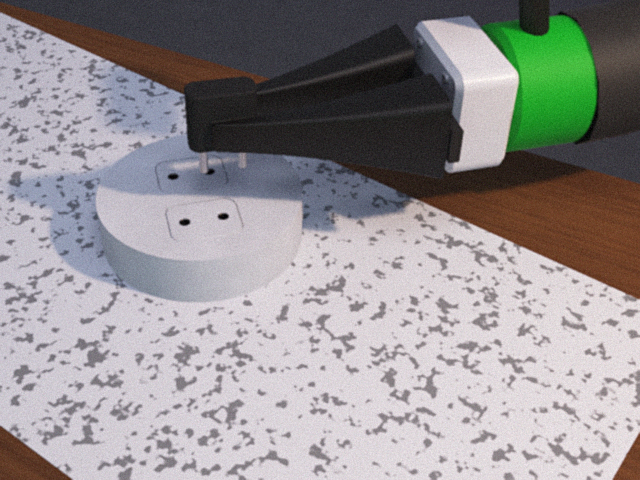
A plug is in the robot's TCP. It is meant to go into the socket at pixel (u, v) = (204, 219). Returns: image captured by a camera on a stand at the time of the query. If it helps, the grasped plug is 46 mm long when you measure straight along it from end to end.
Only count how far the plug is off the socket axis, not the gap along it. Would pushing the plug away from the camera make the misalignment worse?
Yes
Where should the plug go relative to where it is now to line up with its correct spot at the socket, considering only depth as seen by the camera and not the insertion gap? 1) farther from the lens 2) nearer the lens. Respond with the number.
2
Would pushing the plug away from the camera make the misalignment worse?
Yes
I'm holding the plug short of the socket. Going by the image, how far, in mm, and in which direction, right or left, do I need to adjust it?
11 mm, left
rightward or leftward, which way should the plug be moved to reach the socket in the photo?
leftward
